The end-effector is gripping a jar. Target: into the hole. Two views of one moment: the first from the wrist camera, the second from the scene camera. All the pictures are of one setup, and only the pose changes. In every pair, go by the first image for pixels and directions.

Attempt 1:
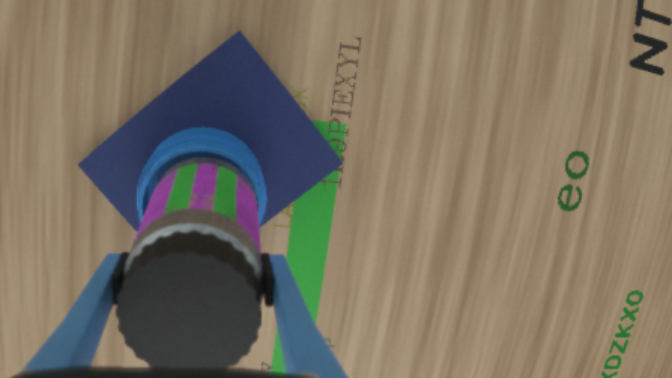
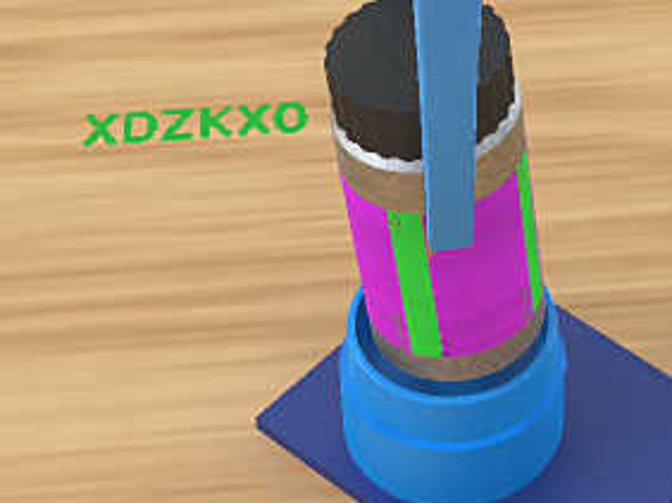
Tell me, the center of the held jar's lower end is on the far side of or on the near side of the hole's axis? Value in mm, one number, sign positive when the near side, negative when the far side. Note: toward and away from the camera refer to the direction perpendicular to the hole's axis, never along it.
1
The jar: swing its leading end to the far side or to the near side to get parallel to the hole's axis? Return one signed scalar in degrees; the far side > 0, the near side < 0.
5
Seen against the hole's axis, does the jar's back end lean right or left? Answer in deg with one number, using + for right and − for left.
-1
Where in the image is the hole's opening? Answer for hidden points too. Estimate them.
(200, 208)

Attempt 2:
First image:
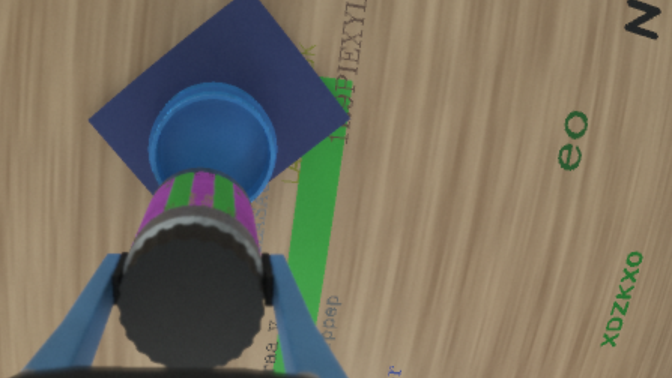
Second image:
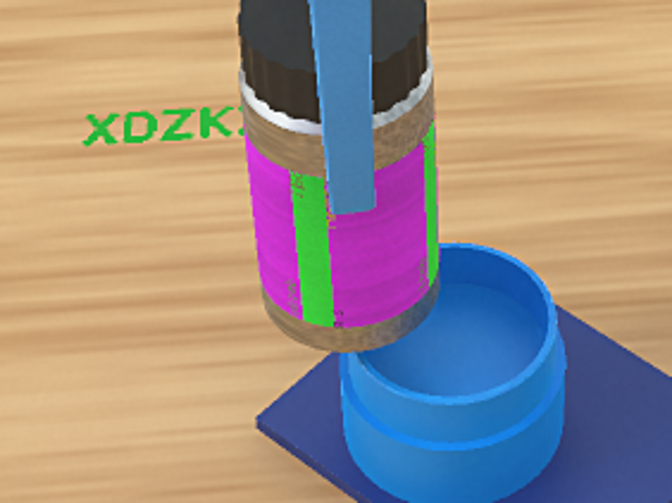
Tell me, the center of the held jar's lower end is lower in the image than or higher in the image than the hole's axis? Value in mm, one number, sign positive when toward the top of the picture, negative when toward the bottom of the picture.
-19
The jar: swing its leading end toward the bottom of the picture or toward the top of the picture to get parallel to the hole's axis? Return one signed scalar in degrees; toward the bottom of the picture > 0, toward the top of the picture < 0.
0
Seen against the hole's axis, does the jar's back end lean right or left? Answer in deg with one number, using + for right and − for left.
-1
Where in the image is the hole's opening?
(213, 156)

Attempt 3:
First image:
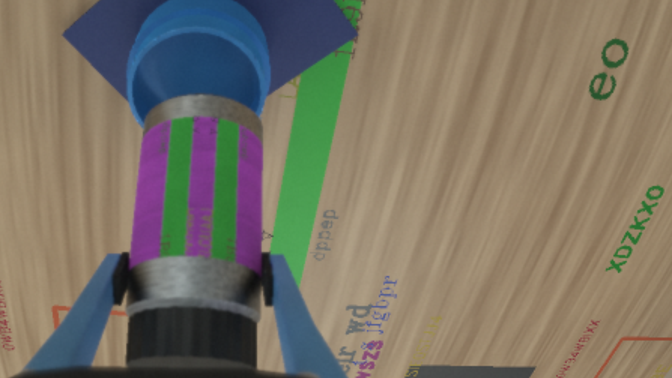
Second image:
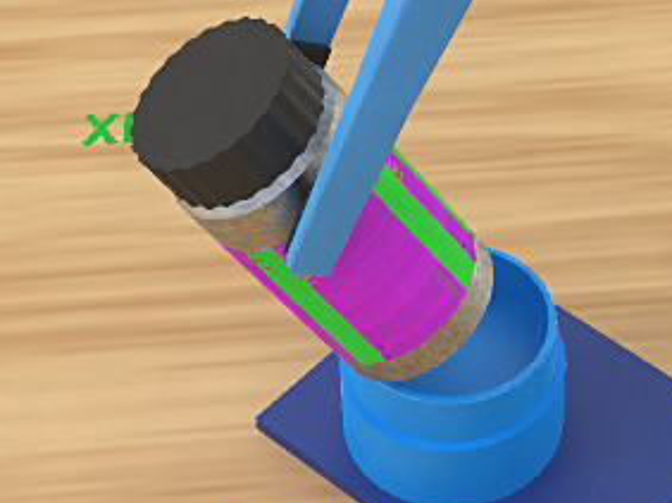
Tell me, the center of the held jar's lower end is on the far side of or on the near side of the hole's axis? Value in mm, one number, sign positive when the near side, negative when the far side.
-6
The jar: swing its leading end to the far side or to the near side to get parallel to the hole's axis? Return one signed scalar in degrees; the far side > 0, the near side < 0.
30
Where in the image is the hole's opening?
(195, 92)

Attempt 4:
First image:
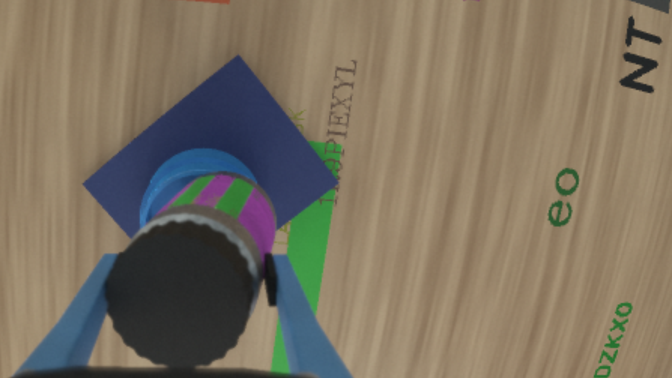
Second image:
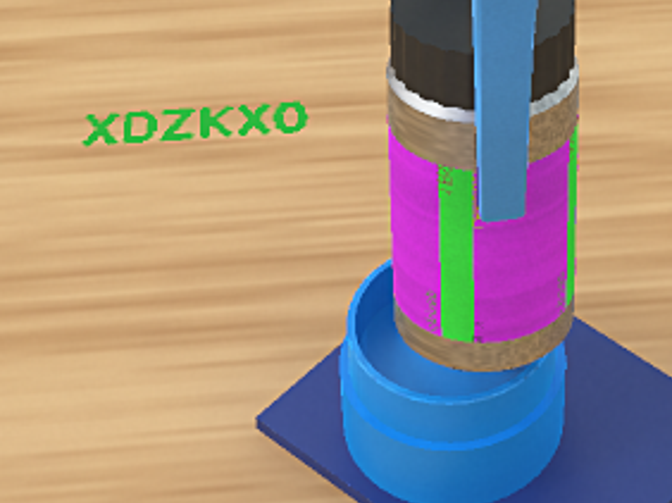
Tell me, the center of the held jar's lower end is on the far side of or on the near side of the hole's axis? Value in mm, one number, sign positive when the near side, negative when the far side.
6
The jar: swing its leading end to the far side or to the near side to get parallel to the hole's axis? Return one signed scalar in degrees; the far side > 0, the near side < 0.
-1
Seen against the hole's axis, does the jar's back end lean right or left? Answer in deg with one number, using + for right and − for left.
-9
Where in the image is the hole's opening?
(201, 228)

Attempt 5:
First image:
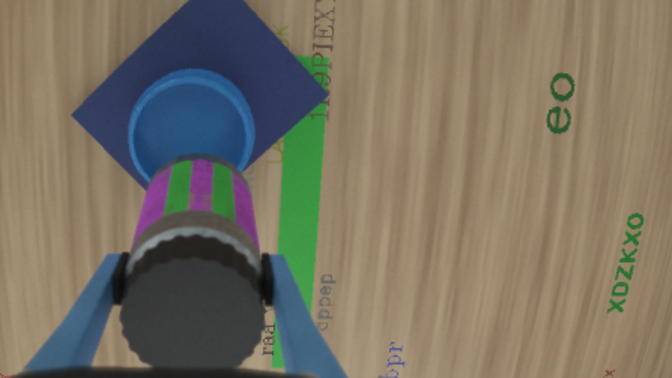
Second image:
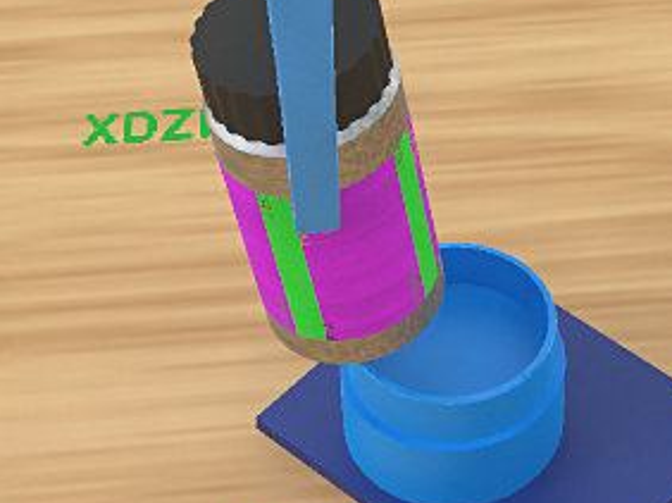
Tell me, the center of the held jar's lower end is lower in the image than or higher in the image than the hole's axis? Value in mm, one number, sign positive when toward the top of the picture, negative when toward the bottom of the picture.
-19
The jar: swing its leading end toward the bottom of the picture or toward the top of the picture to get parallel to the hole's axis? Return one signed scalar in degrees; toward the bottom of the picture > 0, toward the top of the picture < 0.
7
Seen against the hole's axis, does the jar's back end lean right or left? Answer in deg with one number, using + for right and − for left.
1
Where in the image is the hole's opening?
(189, 139)
